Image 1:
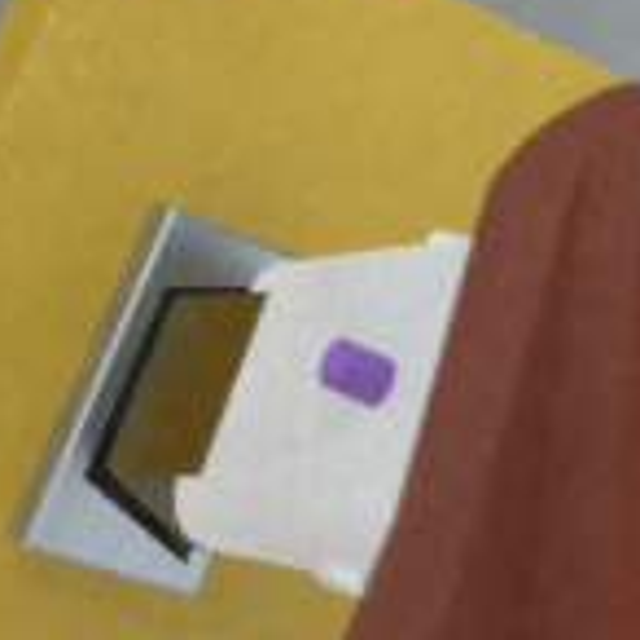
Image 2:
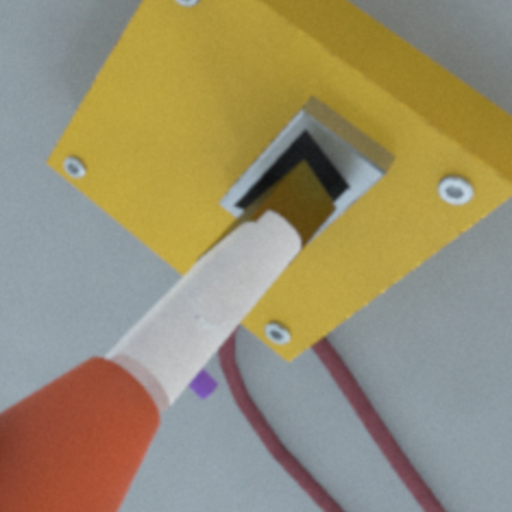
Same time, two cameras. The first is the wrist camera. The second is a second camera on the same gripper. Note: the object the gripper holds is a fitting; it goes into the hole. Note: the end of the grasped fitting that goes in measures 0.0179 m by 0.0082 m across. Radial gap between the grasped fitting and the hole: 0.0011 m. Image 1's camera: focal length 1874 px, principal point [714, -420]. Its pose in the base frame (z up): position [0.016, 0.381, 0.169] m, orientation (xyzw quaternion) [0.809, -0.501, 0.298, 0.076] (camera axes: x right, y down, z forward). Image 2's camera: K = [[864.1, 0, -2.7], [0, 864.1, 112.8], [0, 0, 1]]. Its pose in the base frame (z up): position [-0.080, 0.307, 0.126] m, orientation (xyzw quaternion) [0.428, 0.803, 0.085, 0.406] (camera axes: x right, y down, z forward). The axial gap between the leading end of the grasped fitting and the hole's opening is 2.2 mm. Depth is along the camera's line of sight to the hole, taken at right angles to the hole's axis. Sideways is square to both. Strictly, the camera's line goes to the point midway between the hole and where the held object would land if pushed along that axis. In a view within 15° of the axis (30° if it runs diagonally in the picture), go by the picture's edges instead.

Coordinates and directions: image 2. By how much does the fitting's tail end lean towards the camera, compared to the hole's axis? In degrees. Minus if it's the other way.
-10

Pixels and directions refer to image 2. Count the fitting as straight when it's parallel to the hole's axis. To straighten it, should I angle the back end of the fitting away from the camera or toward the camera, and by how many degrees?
Toward the camera, 10 degrees

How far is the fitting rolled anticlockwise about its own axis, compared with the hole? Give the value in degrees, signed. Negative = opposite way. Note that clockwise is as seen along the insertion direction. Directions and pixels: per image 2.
-3

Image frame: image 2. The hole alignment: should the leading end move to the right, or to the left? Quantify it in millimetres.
left, 1.0 mm
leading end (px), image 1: [184, 399]
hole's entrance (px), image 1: [185, 401]
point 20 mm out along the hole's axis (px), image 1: [282, 454]
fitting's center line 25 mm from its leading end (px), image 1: [367, 404]
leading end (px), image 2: [294, 203]
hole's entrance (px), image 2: [295, 190]
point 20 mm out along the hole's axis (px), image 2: [243, 270]
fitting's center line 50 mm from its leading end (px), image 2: [78, 441]
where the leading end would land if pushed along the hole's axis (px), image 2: [300, 195]
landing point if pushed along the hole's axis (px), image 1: [174, 394]

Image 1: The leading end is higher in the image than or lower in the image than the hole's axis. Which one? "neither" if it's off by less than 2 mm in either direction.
neither
